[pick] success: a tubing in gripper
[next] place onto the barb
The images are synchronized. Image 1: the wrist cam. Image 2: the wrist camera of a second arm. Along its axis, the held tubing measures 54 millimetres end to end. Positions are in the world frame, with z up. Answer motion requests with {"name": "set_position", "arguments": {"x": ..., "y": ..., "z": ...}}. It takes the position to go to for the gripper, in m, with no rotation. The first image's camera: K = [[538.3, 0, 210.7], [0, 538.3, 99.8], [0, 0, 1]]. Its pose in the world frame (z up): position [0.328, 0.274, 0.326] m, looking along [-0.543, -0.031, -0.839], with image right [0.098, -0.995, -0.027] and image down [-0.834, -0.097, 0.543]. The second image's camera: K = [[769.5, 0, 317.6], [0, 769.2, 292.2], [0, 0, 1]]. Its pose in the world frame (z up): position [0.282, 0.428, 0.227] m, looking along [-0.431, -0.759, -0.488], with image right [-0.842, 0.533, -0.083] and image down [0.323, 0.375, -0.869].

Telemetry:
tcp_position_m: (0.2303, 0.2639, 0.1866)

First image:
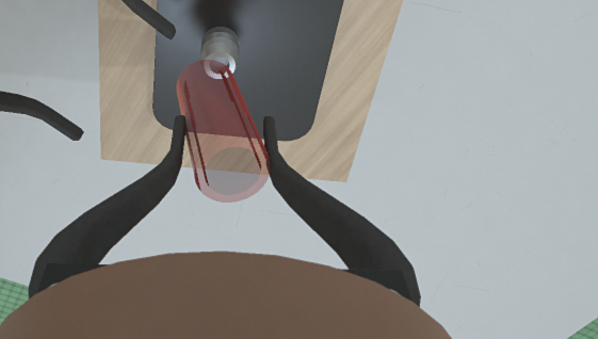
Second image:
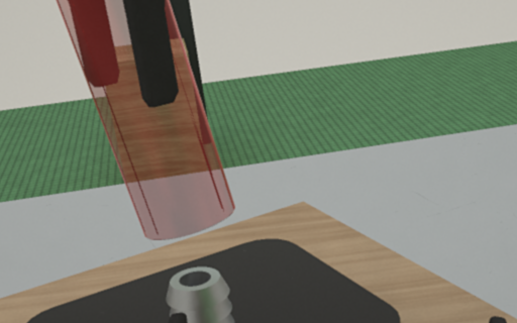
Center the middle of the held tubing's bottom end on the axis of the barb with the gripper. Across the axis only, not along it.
{"name": "set_position", "arguments": {"x": 0.2300, "y": 0.2590, "z": 0.1866}}

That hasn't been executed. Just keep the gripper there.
{"name": "set_position", "arguments": {"x": 0.2303, "y": 0.2639, "z": 0.1866}}
